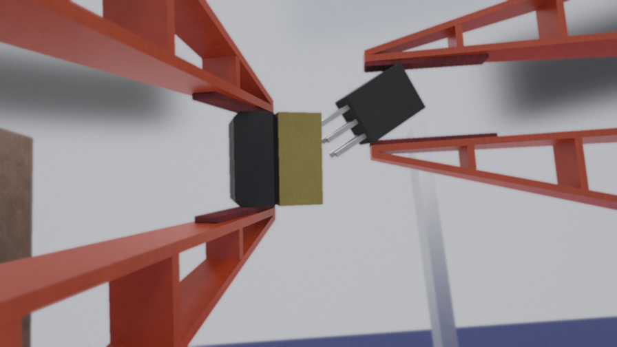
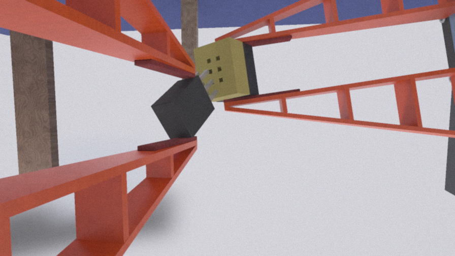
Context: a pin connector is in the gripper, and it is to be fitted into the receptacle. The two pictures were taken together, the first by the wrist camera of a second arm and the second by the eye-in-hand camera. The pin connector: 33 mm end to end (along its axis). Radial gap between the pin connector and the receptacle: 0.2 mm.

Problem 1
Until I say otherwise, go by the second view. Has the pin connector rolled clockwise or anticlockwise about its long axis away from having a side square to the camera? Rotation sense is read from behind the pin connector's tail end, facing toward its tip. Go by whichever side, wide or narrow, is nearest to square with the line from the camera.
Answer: clockwise

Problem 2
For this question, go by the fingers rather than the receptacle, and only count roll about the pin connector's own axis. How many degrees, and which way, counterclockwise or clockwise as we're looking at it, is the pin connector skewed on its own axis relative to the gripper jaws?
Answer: 9 degrees counterclockwise

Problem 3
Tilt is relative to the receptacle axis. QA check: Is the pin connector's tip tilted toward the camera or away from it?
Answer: The tip is tilted 12° away from the camera.

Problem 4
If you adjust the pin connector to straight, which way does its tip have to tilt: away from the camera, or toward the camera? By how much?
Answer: Toward the camera, 12 degrees

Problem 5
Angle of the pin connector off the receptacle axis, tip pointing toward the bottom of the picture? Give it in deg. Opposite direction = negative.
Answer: -30

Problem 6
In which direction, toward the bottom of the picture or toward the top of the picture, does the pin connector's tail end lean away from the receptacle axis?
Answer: down
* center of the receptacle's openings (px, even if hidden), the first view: (312, 159)
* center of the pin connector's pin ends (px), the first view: (324, 141)
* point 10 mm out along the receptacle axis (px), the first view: (343, 159)
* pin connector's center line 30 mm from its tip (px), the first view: (399, 92)
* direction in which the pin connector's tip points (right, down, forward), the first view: [-0.81, 0.55, -0.22]
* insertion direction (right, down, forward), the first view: [-0.97, 0.02, -0.26]
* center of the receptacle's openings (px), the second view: (214, 70)
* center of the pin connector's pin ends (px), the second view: (207, 82)
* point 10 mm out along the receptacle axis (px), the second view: (201, 67)
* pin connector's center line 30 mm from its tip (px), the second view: (174, 118)
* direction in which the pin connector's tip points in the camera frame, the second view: [0.37, -0.57, 0.74]
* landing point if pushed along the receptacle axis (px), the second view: (213, 83)
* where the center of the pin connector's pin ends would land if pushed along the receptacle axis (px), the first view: (310, 141)
